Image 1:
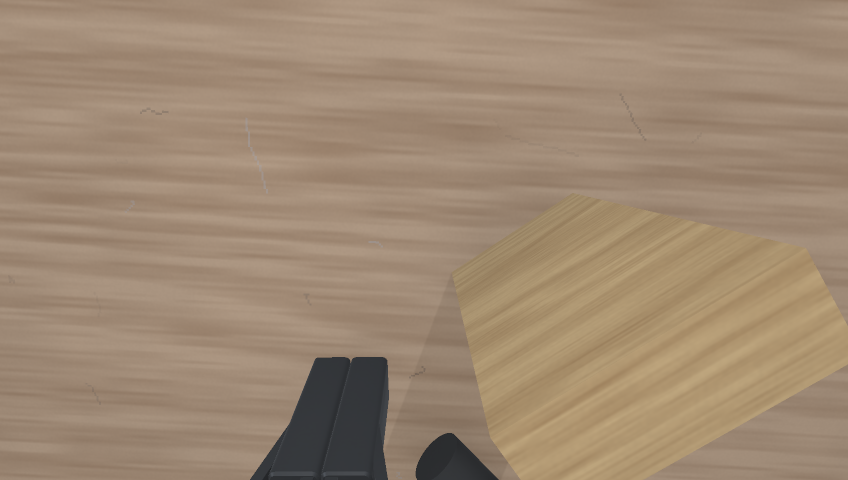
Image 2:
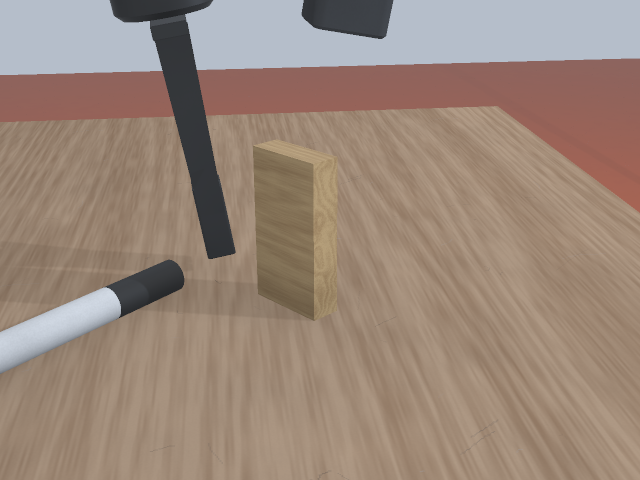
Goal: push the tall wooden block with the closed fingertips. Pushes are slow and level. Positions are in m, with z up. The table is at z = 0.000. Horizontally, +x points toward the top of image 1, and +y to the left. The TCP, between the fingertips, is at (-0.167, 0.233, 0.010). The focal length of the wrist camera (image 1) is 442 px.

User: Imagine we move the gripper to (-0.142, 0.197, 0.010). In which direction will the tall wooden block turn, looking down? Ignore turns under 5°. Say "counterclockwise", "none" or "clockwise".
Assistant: none

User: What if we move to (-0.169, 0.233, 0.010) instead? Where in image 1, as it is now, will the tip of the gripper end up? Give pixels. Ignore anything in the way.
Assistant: (352, 388)

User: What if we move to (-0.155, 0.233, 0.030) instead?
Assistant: (336, 373)

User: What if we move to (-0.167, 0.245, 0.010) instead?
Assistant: (310, 378)

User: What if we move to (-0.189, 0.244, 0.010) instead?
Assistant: (318, 451)
